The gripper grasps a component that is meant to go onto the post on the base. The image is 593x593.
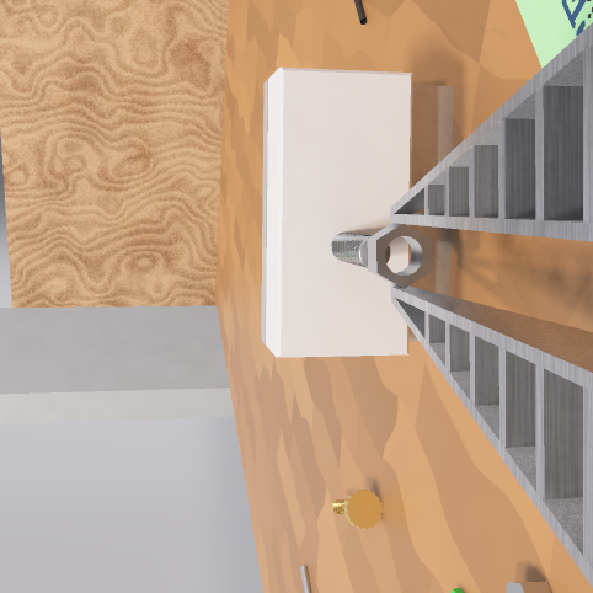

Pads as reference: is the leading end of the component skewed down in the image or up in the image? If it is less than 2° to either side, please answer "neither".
neither

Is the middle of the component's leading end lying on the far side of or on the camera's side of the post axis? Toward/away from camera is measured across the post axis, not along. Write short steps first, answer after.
Leading end at (393, 254), post at (375, 252)
Gap along the axis ≈ 1.3 mm
Pushed straight on, it lands at (391, 253)
Its miss has a component of 16.5 px away from the camera
Scale that way ≈ 4.14 px/mm
Offset = 16.5 / 4.14 = 4.0 mm
So: Far side

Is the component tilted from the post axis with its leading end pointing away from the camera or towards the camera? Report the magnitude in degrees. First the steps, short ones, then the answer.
If it were straight, the component would be seen about 18° from end-on
It's seen about 20° from end-on
Its tail end leans 20 - 18 = 2° away from the camera, so its leading end points towards the camera
So: 2° towards
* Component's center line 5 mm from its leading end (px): (401, 255)
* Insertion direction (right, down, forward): [-0.17, -0.02, 0.99]
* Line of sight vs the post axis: 17°
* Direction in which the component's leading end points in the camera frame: [-0.20, -0.02, 0.98]
